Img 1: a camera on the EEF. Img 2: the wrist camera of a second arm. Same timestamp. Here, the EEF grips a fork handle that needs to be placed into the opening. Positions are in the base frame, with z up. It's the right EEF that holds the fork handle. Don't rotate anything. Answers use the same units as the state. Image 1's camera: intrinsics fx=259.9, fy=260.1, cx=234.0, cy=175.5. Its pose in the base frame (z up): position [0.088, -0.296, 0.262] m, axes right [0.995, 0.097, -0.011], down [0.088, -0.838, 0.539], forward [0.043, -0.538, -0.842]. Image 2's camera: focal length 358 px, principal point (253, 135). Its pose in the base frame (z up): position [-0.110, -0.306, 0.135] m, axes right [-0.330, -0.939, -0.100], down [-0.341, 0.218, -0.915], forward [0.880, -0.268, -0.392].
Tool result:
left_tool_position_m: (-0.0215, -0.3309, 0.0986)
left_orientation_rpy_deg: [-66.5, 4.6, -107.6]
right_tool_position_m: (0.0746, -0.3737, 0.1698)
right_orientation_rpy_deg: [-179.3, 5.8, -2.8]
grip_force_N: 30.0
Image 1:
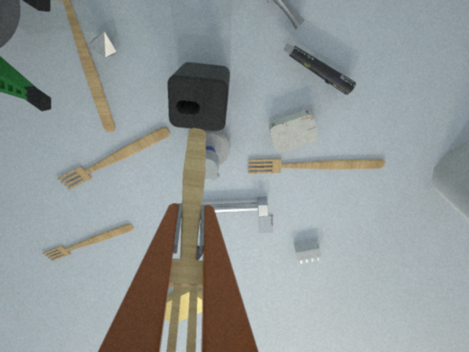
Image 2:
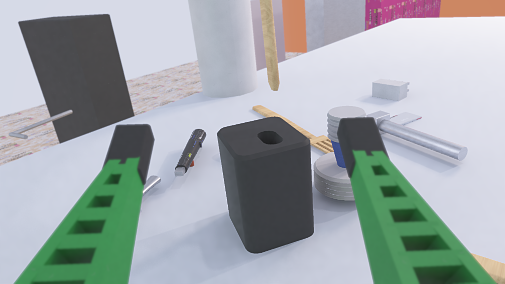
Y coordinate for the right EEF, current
-0.3737 m
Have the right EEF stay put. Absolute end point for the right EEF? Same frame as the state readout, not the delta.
(0.0746, -0.3737, 0.1698)
